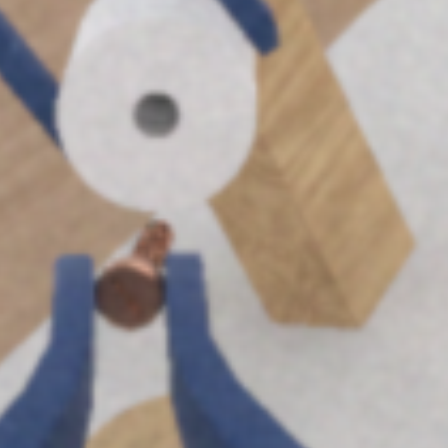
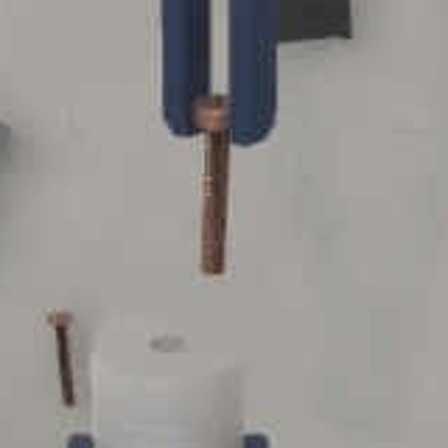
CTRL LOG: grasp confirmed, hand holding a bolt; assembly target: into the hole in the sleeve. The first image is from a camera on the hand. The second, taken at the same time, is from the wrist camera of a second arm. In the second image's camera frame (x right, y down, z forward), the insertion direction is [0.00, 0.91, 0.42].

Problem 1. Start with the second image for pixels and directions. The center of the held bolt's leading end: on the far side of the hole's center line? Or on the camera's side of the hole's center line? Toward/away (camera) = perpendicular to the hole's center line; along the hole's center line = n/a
Far side
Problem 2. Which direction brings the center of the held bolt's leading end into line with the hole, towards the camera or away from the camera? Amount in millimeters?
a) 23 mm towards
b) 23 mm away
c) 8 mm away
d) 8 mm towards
d
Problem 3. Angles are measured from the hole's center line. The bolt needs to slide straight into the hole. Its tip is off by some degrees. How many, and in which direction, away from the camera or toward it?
6.0 degrees, away from the camera.
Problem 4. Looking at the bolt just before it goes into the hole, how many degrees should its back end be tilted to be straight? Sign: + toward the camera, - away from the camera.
-6.0°
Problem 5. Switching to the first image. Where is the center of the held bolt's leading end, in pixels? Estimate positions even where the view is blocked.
(158, 234)
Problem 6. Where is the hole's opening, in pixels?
(156, 115)
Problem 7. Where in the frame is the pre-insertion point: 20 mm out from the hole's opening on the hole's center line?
(148, 175)
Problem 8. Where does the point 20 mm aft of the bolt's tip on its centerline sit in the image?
(131, 291)
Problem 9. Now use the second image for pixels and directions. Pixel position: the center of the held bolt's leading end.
(212, 271)
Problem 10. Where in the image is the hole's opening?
(168, 343)
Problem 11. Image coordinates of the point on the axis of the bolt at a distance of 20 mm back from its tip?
(218, 117)
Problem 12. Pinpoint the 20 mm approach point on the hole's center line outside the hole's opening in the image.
(168, 182)
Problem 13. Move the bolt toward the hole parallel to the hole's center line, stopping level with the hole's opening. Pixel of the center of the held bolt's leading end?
(212, 316)
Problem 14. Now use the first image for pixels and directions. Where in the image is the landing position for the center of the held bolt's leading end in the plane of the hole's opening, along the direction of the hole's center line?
(160, 215)
